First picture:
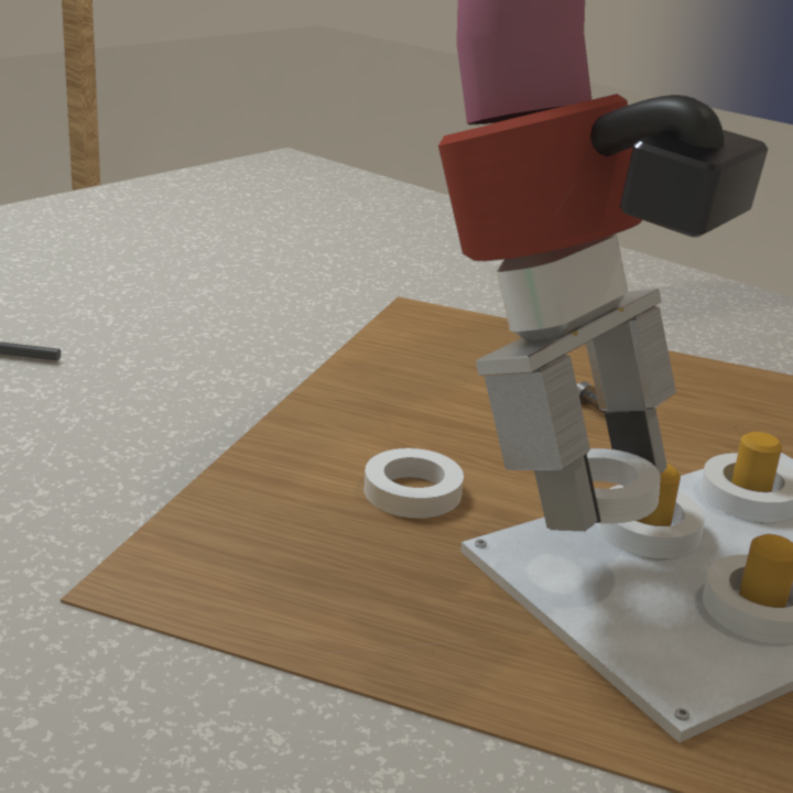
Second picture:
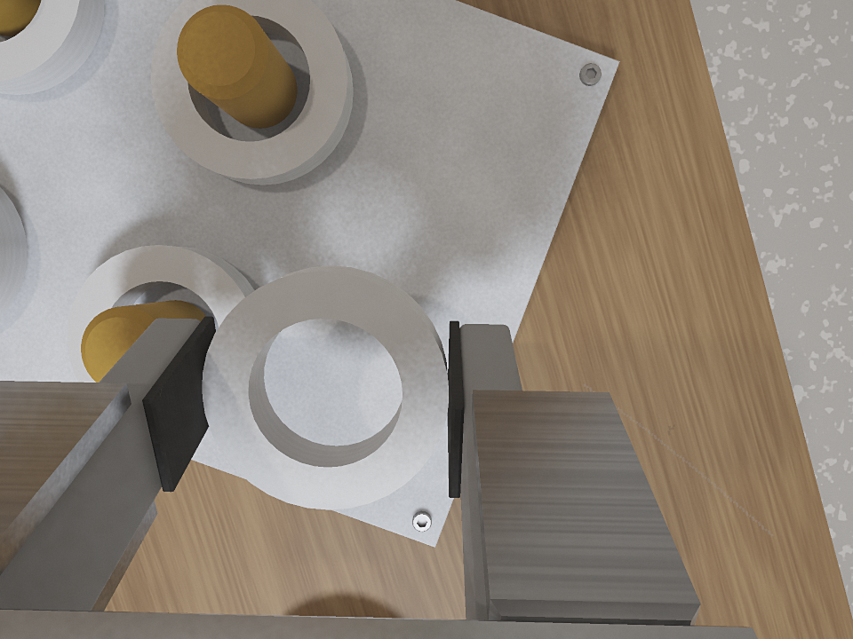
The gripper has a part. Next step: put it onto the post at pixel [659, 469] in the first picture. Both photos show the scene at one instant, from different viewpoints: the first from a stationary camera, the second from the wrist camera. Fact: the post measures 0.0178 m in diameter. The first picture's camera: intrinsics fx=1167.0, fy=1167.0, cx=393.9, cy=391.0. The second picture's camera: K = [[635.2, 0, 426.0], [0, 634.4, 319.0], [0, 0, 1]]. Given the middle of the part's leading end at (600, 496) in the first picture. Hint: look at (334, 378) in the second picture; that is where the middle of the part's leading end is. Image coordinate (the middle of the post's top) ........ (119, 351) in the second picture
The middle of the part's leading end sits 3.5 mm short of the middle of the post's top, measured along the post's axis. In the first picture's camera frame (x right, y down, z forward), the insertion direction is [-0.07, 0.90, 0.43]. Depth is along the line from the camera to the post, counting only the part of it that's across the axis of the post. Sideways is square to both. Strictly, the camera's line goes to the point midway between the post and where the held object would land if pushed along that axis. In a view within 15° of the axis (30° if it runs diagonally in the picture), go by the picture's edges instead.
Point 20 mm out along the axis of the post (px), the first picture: (667, 426)
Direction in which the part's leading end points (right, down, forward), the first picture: [0.01, 0.92, 0.38]
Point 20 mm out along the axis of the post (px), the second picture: (60, 367)
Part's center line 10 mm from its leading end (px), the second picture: (325, 393)
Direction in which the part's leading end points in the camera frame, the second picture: [0.01, -0.18, 0.98]
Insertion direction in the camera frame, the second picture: [0.01, -0.08, 1.00]
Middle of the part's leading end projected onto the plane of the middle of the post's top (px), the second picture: (337, 375)
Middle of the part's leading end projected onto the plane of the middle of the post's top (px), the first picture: (599, 504)
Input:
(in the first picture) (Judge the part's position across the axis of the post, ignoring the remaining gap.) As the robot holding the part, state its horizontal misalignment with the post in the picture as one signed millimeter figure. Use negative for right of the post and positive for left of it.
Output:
+20.8 mm
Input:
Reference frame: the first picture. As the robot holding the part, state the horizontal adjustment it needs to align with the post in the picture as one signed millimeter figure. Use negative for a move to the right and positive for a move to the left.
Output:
-20.8 mm
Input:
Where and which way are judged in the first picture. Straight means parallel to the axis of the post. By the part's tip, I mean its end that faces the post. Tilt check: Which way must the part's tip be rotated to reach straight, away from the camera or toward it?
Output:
The tip must be rotated 2.1° away from the camera.
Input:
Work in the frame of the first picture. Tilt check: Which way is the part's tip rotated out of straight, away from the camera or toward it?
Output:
The tip is rotated 2.1° toward the camera.
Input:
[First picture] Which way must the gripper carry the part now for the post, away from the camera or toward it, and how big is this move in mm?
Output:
Away from the camera, 38.1 mm.
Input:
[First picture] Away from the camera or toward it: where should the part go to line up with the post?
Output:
Away from it
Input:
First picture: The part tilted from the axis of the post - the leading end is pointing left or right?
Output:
Right
